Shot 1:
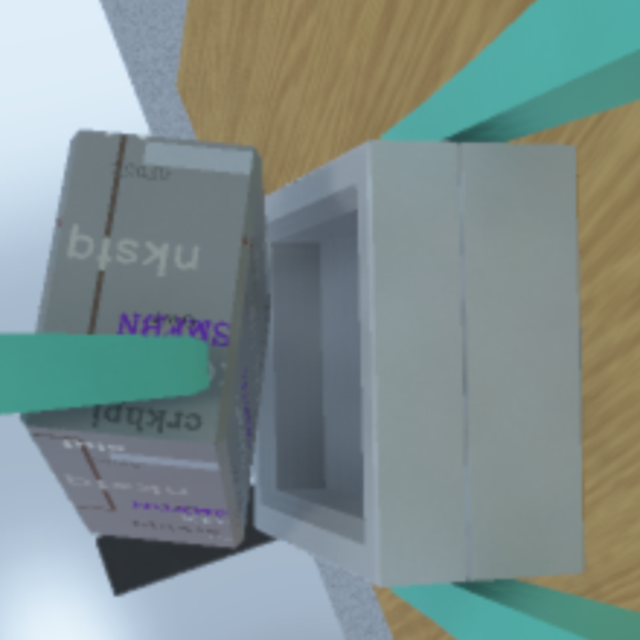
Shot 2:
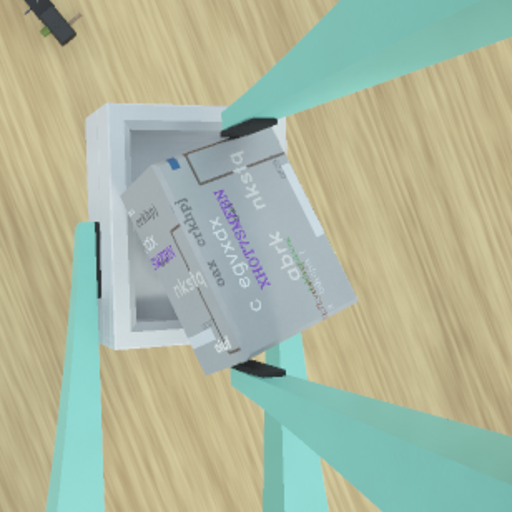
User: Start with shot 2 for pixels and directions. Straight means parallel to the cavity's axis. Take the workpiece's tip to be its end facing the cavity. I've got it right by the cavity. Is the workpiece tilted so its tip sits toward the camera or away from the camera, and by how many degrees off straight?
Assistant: Tip toward the camera, 7°

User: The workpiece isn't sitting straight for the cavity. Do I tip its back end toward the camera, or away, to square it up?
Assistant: Toward

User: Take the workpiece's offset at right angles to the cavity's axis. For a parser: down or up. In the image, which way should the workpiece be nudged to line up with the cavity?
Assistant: up

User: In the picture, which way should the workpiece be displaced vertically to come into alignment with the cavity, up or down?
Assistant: Up

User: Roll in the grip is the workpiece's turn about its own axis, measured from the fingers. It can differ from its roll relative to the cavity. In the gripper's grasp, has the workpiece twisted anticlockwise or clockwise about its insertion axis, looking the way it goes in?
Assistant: Anticlockwise

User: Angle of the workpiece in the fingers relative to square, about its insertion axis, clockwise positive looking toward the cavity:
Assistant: -19°

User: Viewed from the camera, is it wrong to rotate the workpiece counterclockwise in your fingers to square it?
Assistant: Yes

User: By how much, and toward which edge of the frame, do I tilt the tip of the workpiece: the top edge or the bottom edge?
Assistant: 17° toward the top edge

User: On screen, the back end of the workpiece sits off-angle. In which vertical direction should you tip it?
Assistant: Down

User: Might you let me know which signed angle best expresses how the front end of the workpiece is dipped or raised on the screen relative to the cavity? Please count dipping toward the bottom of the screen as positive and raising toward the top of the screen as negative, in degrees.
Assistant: +17°

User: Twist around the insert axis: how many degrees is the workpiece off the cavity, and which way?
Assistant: 20°, counterclockwise
